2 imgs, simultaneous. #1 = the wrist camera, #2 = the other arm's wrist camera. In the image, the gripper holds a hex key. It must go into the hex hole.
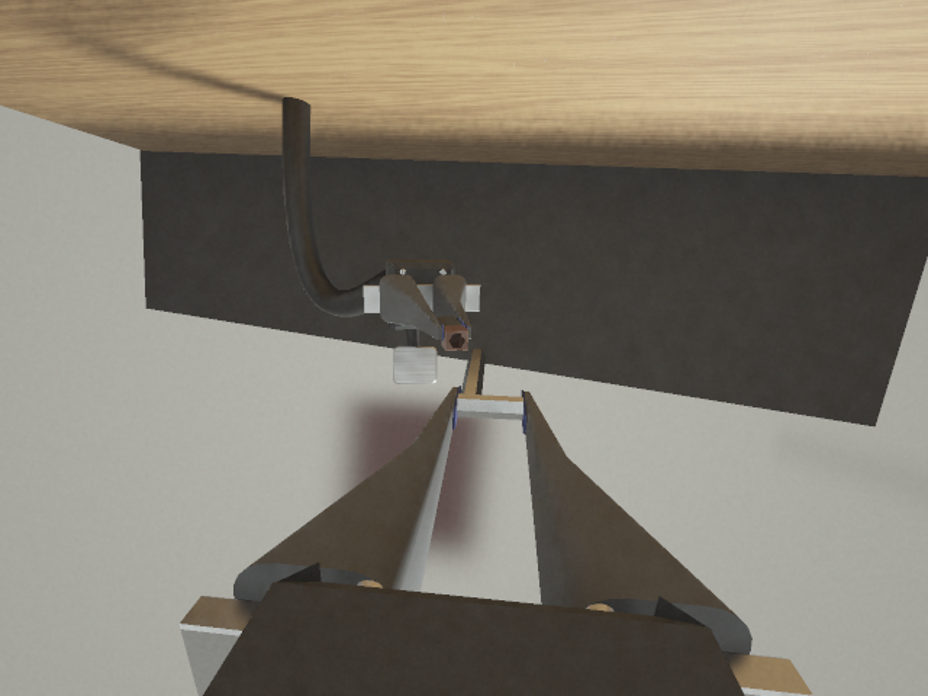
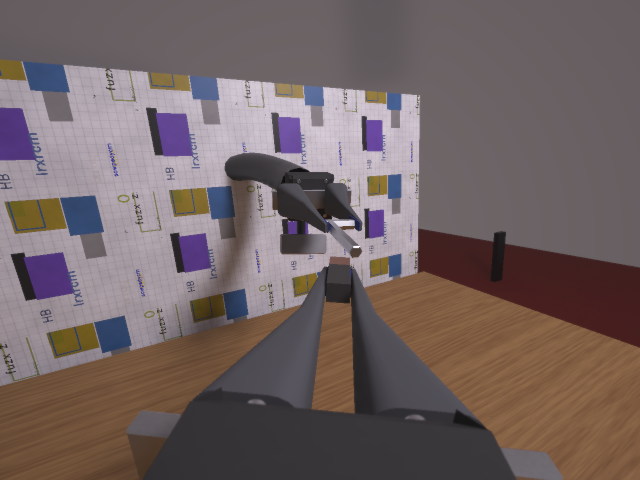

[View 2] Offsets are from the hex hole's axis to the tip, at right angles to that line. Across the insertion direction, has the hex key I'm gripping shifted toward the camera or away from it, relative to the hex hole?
It has shifted toward the camera.

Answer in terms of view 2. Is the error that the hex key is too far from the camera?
No

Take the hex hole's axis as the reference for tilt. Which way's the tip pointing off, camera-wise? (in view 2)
Away from the camera.

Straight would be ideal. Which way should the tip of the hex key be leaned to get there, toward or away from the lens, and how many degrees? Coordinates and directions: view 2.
Toward the lens, 3°

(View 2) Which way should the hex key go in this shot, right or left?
It should go left.

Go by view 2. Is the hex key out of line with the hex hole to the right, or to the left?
right

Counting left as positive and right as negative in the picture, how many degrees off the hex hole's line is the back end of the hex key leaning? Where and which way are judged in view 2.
19°

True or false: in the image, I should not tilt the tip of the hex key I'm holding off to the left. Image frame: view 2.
False
